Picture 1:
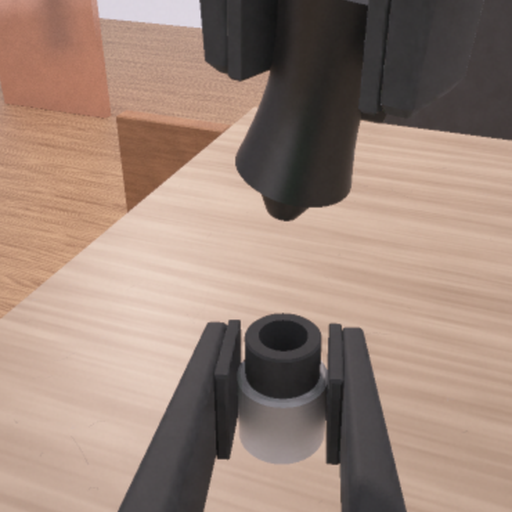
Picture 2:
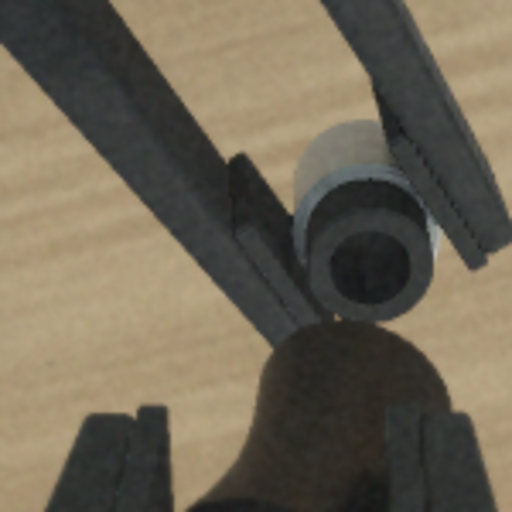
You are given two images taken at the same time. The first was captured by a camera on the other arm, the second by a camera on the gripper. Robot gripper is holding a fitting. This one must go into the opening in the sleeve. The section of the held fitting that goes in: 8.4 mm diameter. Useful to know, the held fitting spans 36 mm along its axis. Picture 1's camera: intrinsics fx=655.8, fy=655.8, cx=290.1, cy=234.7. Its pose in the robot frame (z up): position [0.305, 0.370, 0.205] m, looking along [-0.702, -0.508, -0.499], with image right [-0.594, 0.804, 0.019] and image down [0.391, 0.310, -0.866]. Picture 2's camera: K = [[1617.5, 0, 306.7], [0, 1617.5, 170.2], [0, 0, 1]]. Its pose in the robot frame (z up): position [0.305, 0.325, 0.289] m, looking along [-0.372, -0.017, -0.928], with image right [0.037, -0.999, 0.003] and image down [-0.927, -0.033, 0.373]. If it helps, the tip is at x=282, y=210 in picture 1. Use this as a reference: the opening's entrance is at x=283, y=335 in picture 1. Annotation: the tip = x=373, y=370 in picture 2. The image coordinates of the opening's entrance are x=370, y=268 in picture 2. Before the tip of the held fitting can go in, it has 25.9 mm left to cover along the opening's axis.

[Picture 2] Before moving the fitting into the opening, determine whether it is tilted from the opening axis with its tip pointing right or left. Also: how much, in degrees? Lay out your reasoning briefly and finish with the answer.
Tip at x=373, y=370
20 mm back along its center line: x=317, y=485
If it were straight, that would be at x=383, y=492
The difference has a component of 65.1 px left
At about 12.47 px/mm, that's 65.1 / 12.47 = 5.2 mm
Its rear end leans asin(5.2 / 20) = 15° that way, so its tip points right
Final answer: Right, 15 degrees

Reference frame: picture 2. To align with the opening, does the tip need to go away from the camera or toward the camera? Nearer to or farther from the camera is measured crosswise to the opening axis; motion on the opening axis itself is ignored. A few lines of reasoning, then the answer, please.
Picture 2: tip at x=373, y=370, opening at x=370, y=268
Picture 1: tip at x=282, y=210, opening at x=283, y=335
Let g be the gap along the axis, d the offset away from picture 2's camera, and s the offset to the right in picture 2
s ≈ -0.5 mm
In picture 2 it looks 9.3 mm out along the axis: 0.43 g + 0.9 d = 9.3
In picture 1 it looks 19.0 mm out along the axis: 0.78 g + 0.55 d + 0.3 s = 19.0
Solving: g = 26.0 mm, d = -2.1 mm
Final answer: Away
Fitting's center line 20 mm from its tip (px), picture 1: x=315, y=96
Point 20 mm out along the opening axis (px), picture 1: x=285, y=237
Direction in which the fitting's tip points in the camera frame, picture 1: [-0.23, 0.75, 0.61]
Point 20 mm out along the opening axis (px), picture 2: x=378, y=357
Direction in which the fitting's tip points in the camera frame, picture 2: [0.26, -0.35, 0.90]
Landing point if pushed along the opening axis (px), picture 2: x=363, y=251
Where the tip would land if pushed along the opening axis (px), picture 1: x=280, y=342
